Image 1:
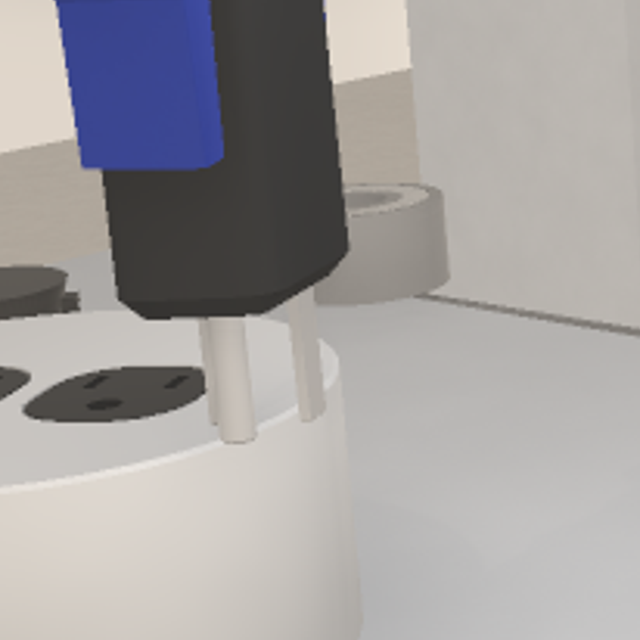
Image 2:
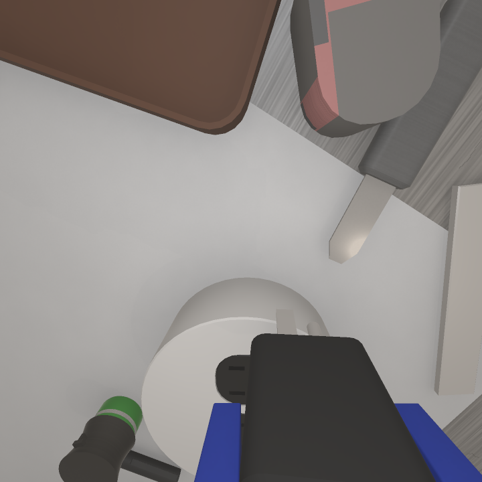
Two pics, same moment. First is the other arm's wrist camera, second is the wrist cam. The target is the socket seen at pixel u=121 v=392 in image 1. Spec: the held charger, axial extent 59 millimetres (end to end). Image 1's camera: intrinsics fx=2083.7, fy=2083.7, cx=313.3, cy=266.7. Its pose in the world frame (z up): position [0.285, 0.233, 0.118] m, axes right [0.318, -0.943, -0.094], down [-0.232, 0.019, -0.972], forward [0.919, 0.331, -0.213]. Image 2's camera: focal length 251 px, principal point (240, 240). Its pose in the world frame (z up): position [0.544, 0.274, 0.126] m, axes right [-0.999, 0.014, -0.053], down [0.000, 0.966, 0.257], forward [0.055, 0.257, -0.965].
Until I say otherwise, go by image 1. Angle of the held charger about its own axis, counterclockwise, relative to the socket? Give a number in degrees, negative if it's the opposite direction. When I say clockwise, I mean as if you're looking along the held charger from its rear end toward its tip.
0
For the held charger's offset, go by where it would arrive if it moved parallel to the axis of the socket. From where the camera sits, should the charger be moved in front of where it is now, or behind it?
behind
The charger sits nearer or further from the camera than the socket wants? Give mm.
Nearer, 28 mm.
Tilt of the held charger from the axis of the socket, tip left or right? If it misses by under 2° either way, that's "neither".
neither
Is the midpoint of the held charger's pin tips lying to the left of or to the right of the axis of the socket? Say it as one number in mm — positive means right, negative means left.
18
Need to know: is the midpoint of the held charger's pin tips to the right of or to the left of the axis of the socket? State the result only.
Right
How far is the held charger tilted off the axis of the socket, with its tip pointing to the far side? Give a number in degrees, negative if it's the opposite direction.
-3
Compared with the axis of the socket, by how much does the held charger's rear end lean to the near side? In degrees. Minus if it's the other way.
-3
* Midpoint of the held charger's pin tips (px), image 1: (255, 428)
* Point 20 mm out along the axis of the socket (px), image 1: (105, 256)
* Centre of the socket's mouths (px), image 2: (248, 381)
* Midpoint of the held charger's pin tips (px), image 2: (297, 325)
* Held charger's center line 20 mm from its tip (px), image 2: (304, 364)
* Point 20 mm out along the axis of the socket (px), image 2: (247, 427)
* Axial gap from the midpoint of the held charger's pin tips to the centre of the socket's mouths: 1 mm
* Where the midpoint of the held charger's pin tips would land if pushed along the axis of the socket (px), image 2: (296, 324)
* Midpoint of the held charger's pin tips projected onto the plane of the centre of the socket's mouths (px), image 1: (255, 434)
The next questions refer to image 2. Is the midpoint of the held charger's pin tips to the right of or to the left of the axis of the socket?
Right
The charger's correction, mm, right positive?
-21 mm
